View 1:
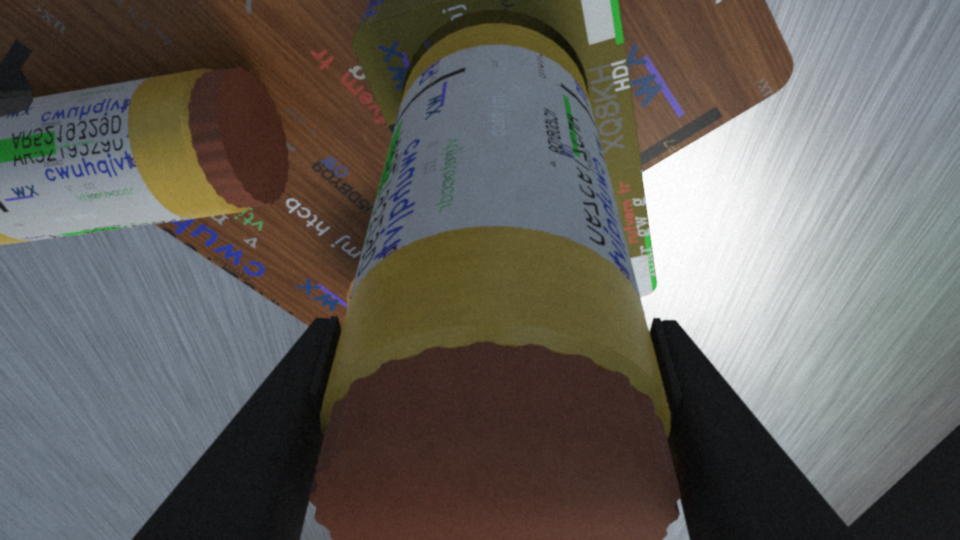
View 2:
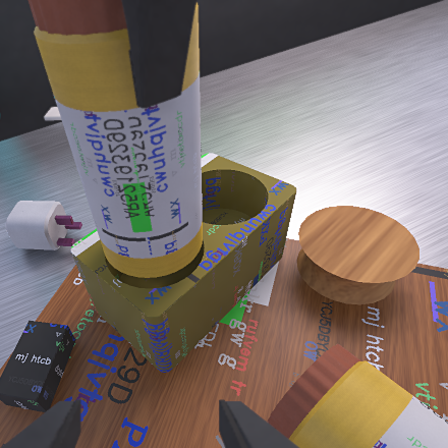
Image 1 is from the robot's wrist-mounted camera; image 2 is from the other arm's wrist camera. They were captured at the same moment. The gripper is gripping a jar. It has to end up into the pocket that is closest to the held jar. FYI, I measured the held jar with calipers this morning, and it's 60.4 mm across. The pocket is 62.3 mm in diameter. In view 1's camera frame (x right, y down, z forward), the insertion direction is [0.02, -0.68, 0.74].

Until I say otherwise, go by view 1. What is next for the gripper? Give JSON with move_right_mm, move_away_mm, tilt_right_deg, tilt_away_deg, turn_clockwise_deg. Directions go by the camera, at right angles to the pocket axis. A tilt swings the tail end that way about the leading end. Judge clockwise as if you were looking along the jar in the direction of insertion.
{"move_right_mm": 0.0, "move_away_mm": 0.0, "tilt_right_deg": 0, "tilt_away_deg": 0, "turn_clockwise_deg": 0}
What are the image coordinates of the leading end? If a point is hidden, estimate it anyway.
(495, 115)
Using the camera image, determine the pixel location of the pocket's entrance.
(495, 106)
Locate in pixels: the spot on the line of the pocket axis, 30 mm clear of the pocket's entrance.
(494, 153)
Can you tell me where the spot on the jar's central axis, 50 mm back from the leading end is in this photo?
(494, 206)
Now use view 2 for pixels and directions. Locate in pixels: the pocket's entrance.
(153, 248)
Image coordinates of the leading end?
(152, 241)
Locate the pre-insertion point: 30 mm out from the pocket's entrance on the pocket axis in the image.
(147, 211)
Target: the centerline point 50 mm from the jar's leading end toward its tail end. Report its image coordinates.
(141, 172)
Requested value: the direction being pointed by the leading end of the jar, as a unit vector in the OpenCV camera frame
[0.12, 0.69, 0.72]
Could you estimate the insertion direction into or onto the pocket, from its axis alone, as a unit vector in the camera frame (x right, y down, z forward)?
[0.12, 0.69, 0.72]
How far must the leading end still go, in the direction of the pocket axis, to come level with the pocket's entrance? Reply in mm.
7 mm
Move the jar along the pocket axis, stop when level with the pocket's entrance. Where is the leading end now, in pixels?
(153, 248)
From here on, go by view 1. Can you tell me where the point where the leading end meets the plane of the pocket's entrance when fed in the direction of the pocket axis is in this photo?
(495, 106)
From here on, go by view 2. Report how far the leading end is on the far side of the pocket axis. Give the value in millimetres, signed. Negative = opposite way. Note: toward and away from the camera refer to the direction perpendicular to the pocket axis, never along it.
0
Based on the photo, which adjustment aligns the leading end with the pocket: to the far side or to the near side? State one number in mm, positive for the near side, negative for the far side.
0
